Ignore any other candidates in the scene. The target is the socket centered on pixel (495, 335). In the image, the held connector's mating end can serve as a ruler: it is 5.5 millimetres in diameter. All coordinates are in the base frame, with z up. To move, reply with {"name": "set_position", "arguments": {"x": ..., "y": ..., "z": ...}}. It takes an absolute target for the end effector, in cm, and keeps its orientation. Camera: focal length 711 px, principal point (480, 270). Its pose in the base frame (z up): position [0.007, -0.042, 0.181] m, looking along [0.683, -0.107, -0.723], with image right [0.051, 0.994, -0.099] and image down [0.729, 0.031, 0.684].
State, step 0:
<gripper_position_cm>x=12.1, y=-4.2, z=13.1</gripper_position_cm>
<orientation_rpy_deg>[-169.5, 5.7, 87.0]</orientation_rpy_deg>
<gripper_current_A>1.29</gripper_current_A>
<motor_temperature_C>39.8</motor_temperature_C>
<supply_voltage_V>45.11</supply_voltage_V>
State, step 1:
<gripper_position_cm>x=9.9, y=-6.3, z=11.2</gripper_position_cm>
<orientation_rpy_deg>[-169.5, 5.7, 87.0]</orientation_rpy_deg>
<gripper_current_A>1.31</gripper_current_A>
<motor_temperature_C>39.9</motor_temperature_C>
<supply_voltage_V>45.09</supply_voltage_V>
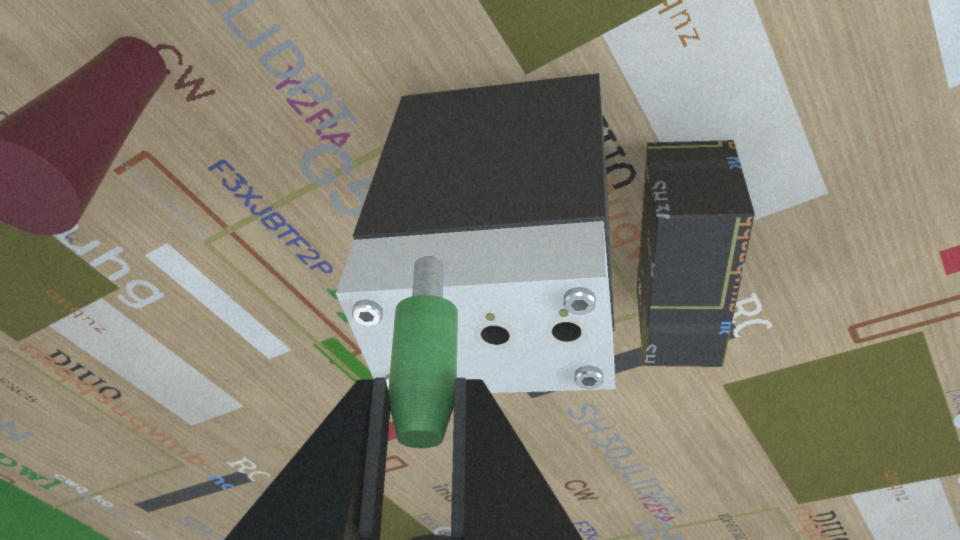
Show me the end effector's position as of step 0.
x=12.1, y=-4.2, z=13.1

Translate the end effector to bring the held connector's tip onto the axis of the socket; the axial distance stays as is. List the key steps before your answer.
Now at x=9.9, y=-6.3, z=11.2
Move by x=2.6, y=1.1, z=0.0
x: 9.9 + 2.6 = 12.5
y: -6.3 + 1.1 = -5.2
z: 11.2 + 0.0 = 11.2
=> {"name": "set_position", "arguments": {"x": 12.5, "y": -5.2, "z": 11.2}}

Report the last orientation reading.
[-169.5, 5.7, 87.0]
